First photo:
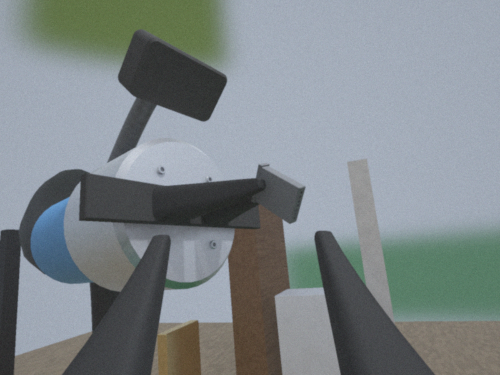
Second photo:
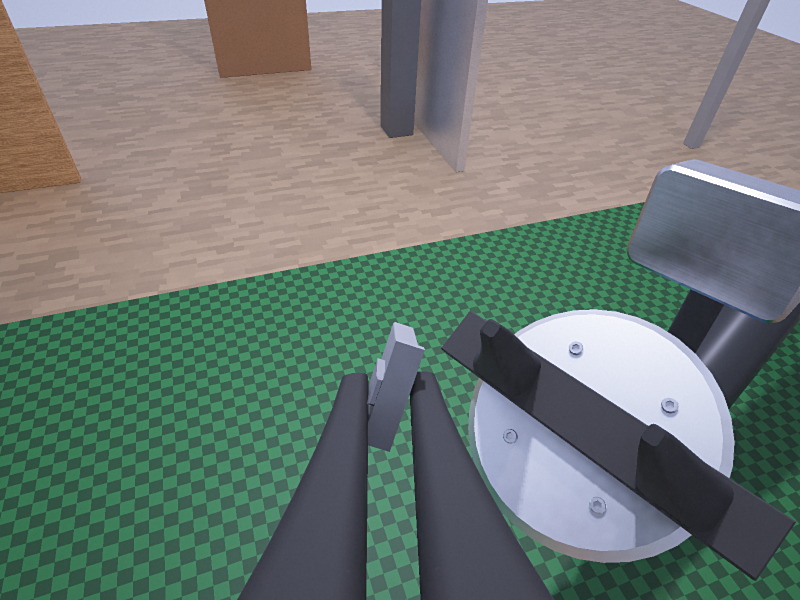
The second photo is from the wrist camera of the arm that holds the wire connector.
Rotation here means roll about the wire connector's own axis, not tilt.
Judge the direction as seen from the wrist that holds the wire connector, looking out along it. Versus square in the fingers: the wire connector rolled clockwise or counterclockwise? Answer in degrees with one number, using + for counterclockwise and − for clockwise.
-19

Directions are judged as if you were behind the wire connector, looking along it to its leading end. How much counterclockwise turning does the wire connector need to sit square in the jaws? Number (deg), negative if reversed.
19

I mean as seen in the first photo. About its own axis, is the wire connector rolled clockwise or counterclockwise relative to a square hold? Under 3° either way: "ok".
counterclockwise

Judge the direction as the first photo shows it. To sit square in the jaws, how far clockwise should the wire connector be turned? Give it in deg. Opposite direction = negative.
19
